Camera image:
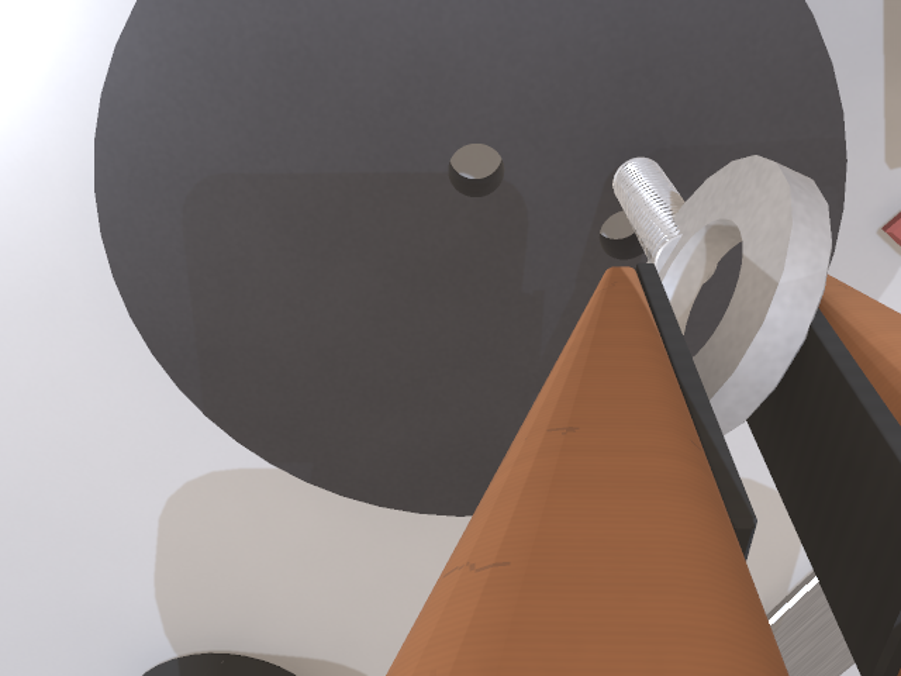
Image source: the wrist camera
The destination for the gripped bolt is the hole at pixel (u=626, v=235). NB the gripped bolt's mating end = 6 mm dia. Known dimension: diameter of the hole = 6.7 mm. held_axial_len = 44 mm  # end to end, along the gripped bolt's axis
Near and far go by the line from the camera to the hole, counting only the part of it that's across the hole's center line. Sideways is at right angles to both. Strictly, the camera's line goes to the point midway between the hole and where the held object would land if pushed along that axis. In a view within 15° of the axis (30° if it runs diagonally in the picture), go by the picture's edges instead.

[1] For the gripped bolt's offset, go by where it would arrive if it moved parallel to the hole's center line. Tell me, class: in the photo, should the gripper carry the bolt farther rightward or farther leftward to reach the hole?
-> It should carry it farther leftward.
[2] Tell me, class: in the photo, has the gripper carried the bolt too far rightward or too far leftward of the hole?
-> It has carried it too far rightward.
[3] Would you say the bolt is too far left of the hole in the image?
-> No
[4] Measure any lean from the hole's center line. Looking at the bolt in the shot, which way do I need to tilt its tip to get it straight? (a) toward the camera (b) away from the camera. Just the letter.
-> a
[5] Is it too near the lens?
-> Yes
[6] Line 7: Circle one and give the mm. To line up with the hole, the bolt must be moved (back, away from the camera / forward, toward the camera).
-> Back, away from the camera, 7.3 mm
